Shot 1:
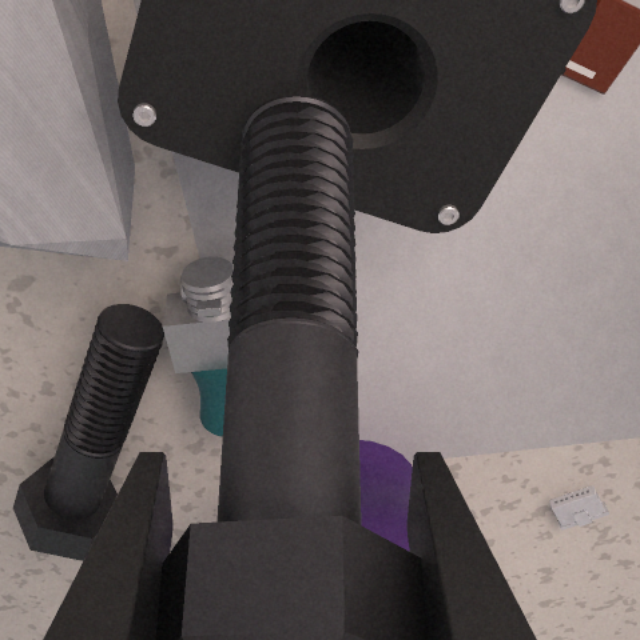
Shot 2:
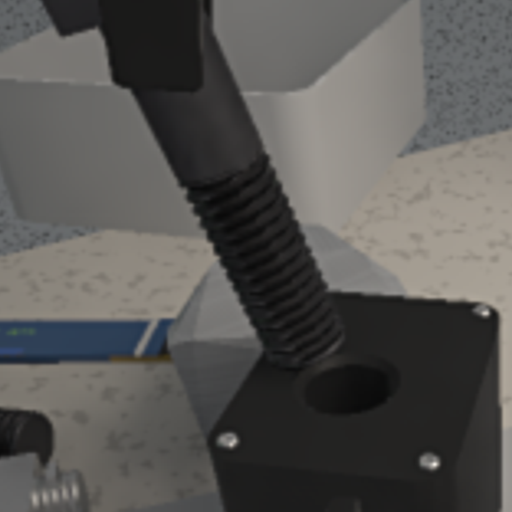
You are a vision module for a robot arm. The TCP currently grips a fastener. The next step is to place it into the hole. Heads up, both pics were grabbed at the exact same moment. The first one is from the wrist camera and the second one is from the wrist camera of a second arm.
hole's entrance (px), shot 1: [366, 84]
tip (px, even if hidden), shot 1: [297, 135]
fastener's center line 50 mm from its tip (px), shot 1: [292, 370]
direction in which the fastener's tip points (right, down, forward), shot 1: [0.02, -0.85, 0.53]
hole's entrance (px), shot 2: [347, 382]
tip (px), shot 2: [308, 346]
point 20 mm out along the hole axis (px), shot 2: [337, 307]
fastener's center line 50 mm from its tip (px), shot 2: [215, 151]
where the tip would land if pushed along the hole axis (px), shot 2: [310, 357]
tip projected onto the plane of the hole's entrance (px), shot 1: [296, 127]
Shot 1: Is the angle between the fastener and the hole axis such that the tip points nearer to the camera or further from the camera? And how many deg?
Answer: nearer, 14.6 degrees
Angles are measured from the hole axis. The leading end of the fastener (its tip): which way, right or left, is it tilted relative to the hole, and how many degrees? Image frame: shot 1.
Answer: Right, 3.9°
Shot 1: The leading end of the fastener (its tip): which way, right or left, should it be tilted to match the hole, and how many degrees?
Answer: Left, 3.9°
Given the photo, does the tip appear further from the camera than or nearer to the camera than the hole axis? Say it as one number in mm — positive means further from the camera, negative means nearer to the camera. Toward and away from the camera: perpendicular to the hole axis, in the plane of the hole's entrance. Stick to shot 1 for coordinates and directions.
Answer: 6.2
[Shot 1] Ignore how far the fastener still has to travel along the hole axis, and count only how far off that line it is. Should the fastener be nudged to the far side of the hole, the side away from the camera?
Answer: No
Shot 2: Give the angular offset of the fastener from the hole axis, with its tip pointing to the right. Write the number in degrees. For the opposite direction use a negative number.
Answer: 14.9
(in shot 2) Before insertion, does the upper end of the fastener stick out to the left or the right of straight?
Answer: left
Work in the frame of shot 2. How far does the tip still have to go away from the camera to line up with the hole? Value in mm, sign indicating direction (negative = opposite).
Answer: -12.4
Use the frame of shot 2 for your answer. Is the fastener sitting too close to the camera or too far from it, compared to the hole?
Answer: Too far
